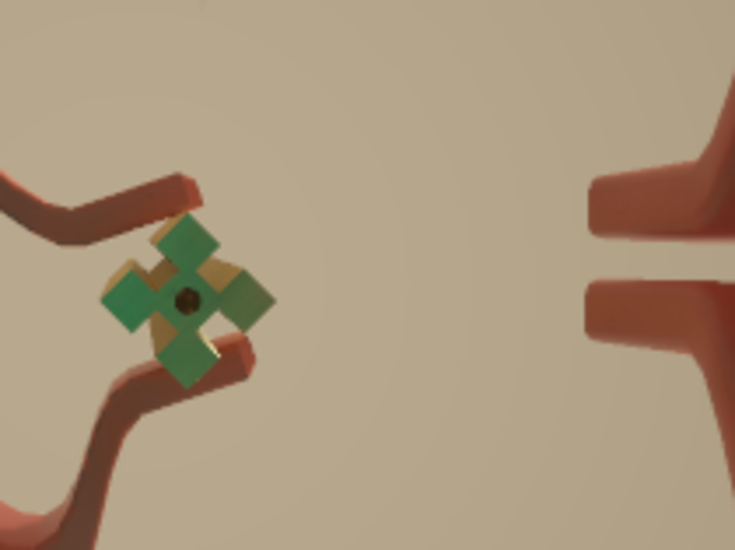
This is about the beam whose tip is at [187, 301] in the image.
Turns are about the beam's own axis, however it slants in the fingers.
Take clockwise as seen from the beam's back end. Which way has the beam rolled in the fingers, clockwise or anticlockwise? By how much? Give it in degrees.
26 degrees clockwise
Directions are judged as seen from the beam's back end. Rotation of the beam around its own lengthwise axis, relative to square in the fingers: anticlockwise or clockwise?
Clockwise
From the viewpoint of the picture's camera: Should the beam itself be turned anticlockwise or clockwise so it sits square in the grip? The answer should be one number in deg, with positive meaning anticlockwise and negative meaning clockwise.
-26
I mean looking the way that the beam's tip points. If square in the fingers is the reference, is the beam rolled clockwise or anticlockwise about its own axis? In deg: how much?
26 degrees clockwise
